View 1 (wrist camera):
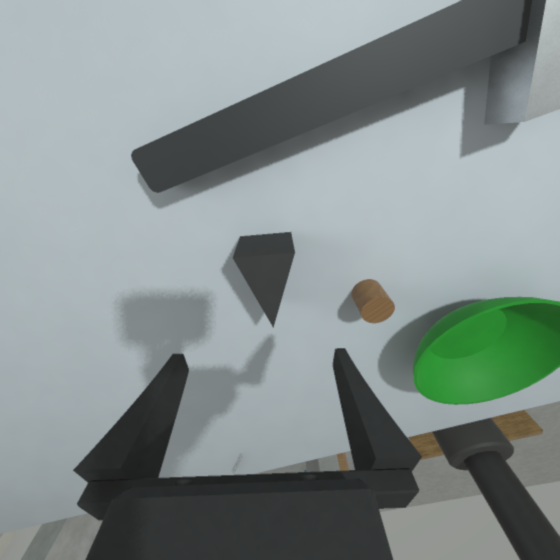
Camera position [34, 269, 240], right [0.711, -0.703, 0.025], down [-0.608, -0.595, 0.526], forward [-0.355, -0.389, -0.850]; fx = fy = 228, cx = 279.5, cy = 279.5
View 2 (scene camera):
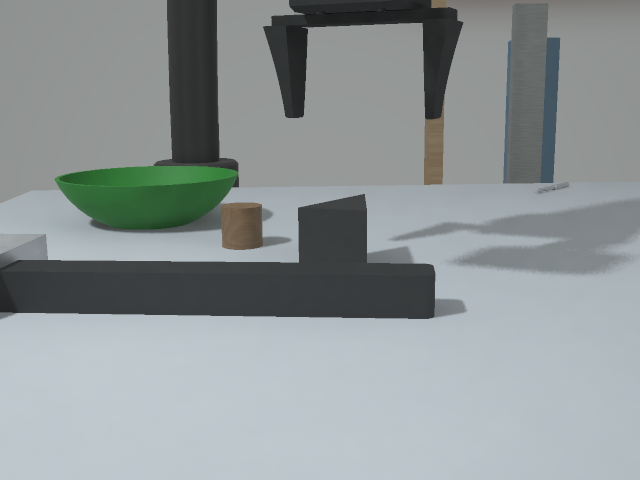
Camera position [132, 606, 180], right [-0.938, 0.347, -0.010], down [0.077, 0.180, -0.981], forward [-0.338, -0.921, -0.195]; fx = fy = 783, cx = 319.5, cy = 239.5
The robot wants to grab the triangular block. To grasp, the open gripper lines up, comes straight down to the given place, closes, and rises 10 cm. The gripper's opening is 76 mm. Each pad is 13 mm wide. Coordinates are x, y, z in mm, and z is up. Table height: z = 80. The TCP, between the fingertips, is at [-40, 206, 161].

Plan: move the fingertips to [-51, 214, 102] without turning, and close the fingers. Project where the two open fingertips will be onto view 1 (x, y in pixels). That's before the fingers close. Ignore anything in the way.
[193, 297] and [297, 294]

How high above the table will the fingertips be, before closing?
22 mm

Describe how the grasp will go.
It's held firmly, and lifts cleanly.

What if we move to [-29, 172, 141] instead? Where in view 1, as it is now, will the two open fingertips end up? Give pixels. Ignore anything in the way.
[253, 352] and [373, 348]

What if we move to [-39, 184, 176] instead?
[216, 406] and [369, 400]
